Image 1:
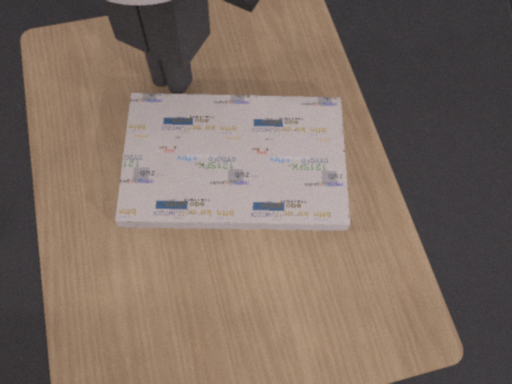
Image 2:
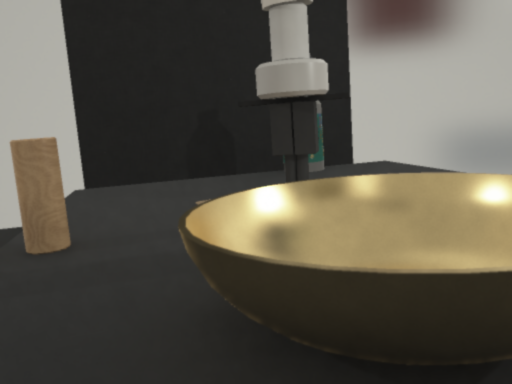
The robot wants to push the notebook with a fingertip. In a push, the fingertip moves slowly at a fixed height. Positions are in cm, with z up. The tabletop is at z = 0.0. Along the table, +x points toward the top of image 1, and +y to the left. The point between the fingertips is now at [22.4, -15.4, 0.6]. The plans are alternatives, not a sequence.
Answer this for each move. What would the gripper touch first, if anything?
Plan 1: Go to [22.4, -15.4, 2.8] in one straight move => Nothing
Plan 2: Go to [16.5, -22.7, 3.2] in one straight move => The notebook
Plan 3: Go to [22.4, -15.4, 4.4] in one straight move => Nothing
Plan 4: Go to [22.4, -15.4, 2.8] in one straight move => Nothing
